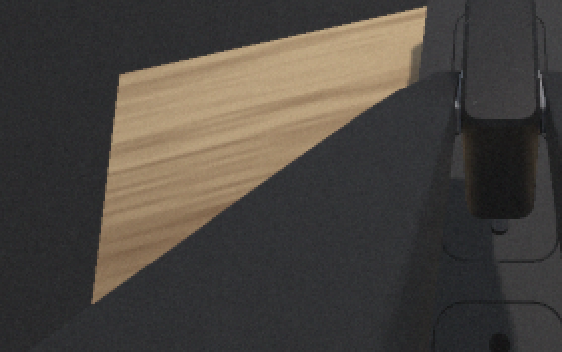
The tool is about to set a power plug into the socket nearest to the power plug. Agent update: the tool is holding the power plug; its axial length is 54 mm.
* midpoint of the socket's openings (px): [499, 190]
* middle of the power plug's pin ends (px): [500, 185]
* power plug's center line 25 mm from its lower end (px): [500, 129]
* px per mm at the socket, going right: 3.8
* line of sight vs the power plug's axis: 28 deg
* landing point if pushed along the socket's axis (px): [499, 207]
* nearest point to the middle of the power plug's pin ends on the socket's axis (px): [500, 168]
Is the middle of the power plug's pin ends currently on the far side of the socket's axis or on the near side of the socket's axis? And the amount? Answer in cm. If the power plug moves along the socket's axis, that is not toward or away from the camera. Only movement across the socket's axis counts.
0.47 cm to the near side
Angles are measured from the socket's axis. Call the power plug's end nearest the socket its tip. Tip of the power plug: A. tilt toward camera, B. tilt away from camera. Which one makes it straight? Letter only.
A
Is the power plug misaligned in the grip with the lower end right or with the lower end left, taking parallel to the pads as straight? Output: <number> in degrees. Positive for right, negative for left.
0
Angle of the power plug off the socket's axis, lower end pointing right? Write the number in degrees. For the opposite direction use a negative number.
1
